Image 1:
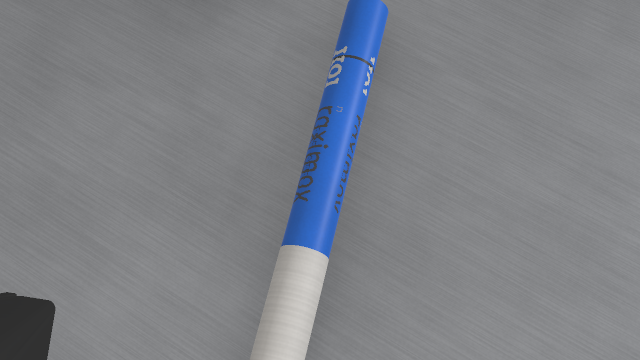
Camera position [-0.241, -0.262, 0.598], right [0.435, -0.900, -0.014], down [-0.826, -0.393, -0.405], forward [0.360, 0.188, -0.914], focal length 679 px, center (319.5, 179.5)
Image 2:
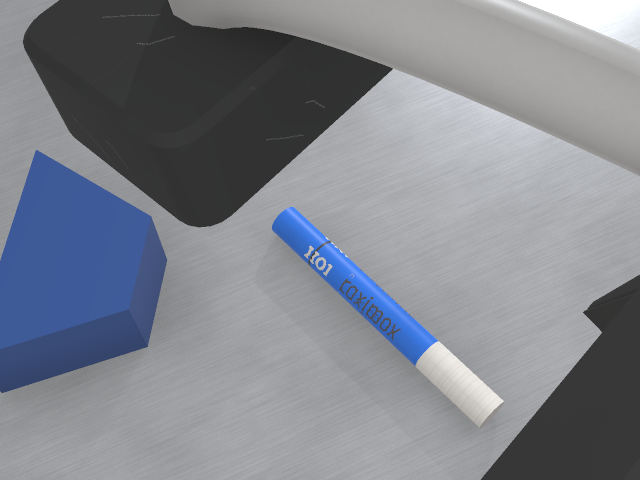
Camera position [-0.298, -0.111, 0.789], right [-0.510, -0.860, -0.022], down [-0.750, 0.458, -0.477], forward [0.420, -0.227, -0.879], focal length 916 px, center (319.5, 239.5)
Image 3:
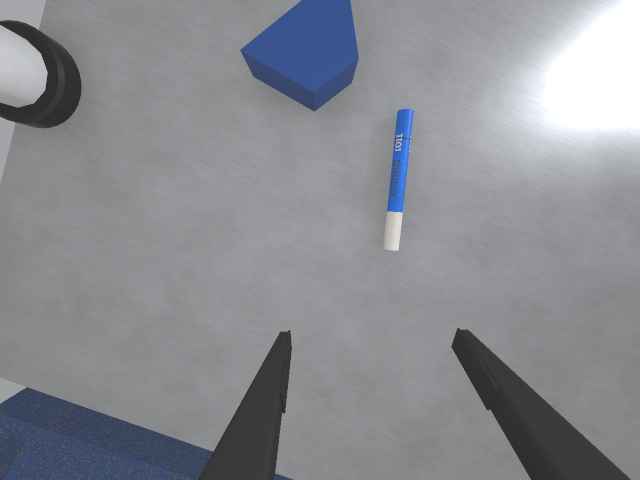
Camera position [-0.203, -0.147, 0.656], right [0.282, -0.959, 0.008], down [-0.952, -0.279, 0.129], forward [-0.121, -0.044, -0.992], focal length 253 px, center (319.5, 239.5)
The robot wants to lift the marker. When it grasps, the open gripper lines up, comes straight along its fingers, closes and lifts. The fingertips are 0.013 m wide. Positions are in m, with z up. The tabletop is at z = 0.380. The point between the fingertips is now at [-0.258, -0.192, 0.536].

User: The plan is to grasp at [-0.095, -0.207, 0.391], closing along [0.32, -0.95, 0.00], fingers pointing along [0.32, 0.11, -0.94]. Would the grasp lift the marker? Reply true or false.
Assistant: true
